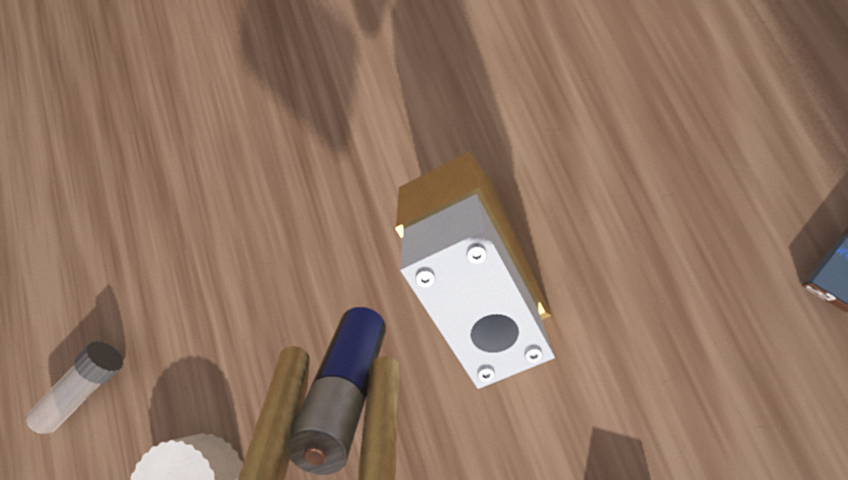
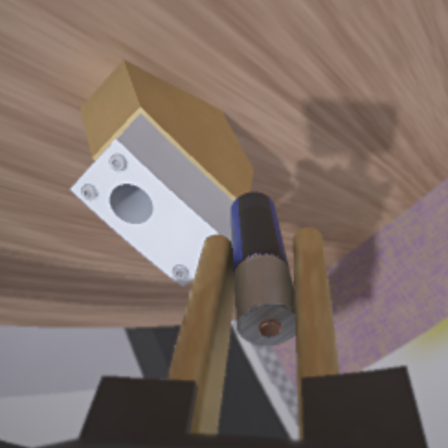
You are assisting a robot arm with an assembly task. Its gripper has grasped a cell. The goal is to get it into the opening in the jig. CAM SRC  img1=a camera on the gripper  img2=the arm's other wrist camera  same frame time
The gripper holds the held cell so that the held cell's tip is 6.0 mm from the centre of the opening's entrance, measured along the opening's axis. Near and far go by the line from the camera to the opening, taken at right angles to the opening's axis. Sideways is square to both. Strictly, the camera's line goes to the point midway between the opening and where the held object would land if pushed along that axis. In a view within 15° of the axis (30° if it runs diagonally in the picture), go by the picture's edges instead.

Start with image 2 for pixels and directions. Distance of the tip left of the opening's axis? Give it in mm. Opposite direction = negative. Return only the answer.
-37.9

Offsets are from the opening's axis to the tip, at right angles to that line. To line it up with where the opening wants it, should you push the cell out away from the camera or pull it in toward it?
Push out

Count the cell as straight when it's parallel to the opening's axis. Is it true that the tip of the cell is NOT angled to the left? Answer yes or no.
no
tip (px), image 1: x=363, y=325
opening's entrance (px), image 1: x=494, y=333
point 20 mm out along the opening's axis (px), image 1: x=503, y=376
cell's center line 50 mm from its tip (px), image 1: x=315, y=453
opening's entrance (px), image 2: x=130, y=204
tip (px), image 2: x=252, y=211
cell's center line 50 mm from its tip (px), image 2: x=269, y=326
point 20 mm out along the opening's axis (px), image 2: x=111, y=236
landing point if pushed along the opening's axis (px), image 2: x=254, y=201
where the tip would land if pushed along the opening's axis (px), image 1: x=364, y=314
